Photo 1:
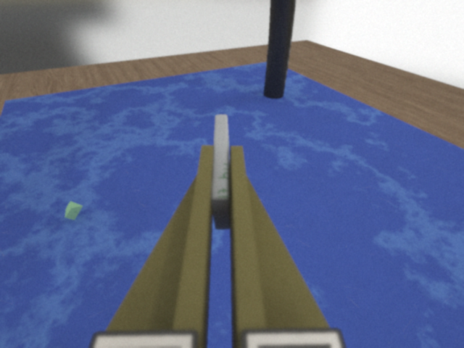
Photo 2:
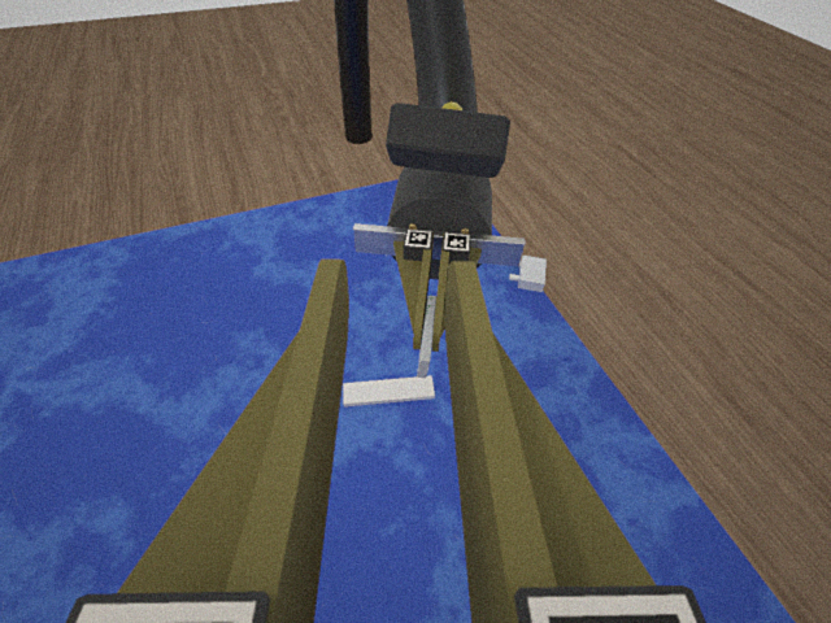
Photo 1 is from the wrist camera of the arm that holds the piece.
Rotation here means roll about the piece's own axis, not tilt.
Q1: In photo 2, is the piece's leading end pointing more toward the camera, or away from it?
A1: Toward
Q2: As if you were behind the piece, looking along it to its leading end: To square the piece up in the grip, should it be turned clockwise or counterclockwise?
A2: Clockwise
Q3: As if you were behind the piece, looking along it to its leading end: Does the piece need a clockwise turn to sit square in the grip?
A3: Yes
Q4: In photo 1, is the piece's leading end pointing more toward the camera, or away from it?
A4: Away
